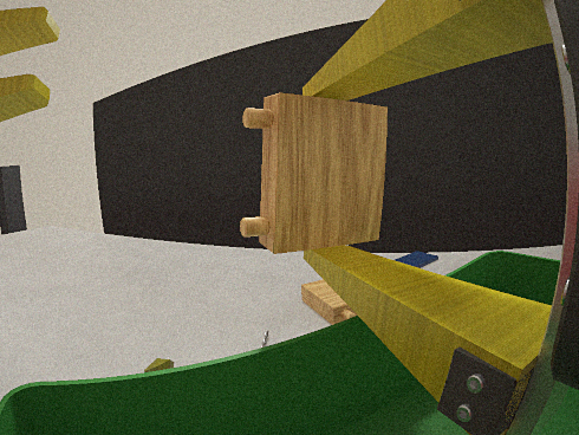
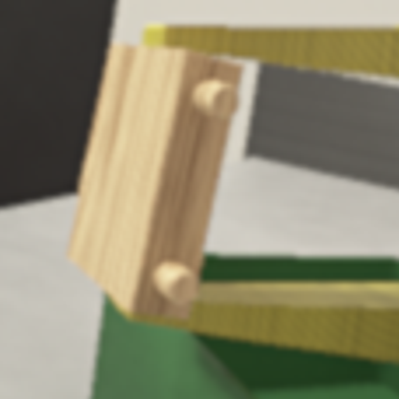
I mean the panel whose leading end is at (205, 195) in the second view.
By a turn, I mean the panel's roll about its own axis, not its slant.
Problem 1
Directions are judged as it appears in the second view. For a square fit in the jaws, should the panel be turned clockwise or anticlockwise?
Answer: anticlockwise
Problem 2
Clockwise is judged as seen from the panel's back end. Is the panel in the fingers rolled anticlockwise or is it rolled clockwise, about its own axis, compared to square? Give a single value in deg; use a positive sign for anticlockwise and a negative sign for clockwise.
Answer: 6
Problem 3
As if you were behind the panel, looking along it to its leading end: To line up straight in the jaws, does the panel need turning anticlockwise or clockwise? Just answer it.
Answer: clockwise
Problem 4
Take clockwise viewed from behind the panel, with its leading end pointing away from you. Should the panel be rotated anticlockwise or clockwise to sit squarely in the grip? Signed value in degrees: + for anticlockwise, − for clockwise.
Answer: -6
